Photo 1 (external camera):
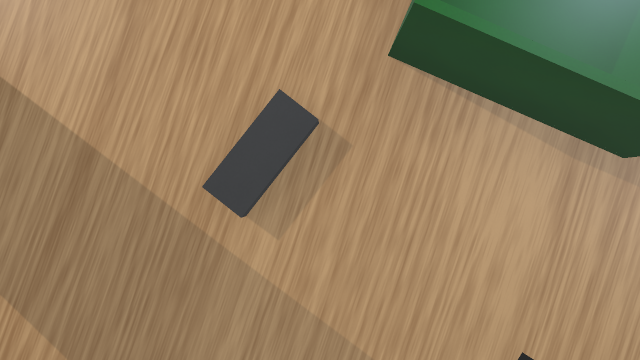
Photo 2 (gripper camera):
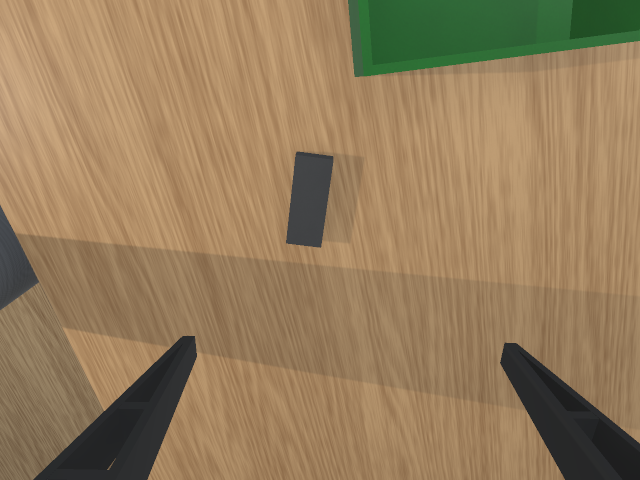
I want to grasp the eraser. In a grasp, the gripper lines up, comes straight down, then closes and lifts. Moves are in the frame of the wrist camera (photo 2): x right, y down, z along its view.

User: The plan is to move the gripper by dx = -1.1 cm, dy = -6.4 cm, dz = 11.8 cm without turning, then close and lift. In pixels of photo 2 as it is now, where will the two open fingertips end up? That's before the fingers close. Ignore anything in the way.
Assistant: (238, 183) and (394, 186)

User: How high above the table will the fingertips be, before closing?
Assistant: 0.5 cm

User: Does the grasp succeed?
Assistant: Yes
